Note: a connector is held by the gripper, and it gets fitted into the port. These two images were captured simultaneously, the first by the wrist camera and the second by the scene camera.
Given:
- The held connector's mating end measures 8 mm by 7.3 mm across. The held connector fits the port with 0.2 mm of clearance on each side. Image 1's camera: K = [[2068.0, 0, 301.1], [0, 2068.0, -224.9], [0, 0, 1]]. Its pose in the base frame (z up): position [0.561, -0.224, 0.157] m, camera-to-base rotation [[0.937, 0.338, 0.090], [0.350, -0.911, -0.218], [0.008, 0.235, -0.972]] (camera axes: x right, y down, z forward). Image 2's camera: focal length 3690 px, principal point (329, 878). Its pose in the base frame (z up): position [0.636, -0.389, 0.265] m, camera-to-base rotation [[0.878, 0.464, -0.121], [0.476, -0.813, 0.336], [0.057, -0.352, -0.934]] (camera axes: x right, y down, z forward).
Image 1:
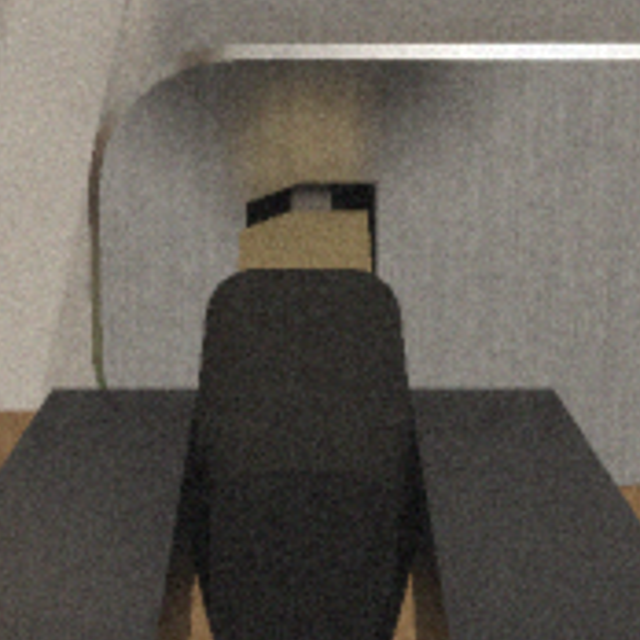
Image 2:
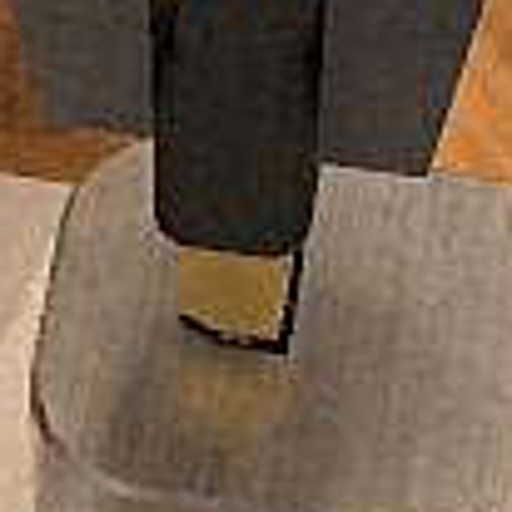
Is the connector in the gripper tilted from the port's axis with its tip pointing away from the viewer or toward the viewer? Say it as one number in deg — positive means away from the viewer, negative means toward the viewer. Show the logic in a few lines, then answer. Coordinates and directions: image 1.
If it were straight, the connector would be seen about 27° from end-on
It's seen about 24° from end-on
Its back end leans 27 - 24 = 3° toward the viewer, so its tip points away from the viewer
=> 3
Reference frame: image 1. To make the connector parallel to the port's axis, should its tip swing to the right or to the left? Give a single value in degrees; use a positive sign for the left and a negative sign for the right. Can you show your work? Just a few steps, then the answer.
Tip at (303, 274)
30 mm back along its center line: (302, 561)
If it were straight, that would be at (309, 596)
The difference has a component of 5.9 px to the left
At about 22.84 px/mm, that's 5.9 / 22.84 = 0.3 mm
Its back end leans asin(0.3 / 30) = 1° that way, so its tip points to the right
=> 1
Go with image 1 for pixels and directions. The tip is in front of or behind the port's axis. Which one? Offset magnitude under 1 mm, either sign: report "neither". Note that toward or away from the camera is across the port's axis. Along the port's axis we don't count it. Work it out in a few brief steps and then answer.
Image 1: tip at (303, 274), port at (311, 249)
Image 2: tip at (233, 283), port at (241, 293)
Let g be the gap along the axis, d the offset away from image 1's camera, and s the offset to the right in image 1
s ≈ -0.5 mm
In image 1 it looks 1.4 mm out along the axis: 0.45 g + 0.89 d = 1.4
In image 2 it looks 0.6 mm out along the axis: 0.5 g - 0.87 d - 0.06 s = 0.6
Solving: g = 2.1 mm, d = 0.5 mm
=> neither
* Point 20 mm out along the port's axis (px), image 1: (316, 433)
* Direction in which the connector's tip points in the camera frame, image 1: [0.00, -0.18, 0.98]
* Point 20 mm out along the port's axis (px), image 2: (252, 135)
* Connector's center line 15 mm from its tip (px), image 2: (240, 154)
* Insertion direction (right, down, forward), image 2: [-0.06, 0.35, 0.93]
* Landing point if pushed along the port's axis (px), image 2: (232, 299)
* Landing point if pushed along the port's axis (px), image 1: (303, 257)
